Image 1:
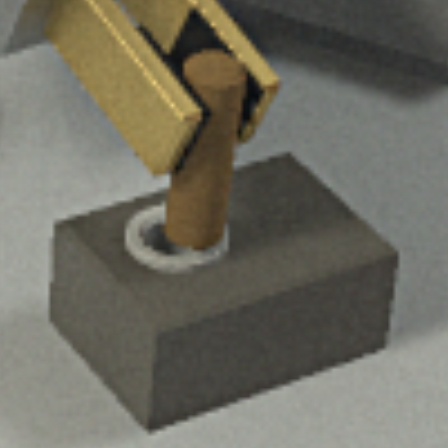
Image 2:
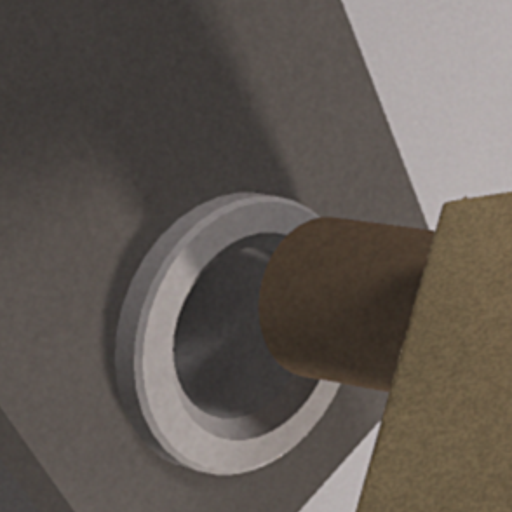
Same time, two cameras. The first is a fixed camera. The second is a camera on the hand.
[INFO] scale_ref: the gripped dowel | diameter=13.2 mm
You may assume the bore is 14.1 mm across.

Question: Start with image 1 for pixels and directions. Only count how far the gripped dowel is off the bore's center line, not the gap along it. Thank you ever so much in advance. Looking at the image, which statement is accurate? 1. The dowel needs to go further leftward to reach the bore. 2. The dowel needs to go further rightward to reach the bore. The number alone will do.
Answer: 1
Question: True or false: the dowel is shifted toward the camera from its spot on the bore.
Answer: True
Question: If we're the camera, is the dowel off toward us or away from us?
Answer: toward us
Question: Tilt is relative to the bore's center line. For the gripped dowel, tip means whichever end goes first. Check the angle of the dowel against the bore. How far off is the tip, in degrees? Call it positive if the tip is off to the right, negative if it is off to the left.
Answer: -2°
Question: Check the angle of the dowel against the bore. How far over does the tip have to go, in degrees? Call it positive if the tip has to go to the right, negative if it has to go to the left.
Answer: +2°
